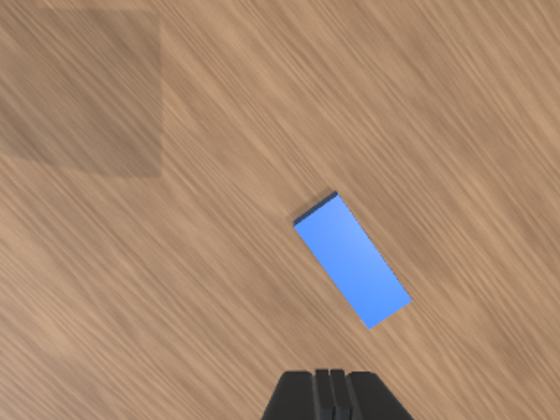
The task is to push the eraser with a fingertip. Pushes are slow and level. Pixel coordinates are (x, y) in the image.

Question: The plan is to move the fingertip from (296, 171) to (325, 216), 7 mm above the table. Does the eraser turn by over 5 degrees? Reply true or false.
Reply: false
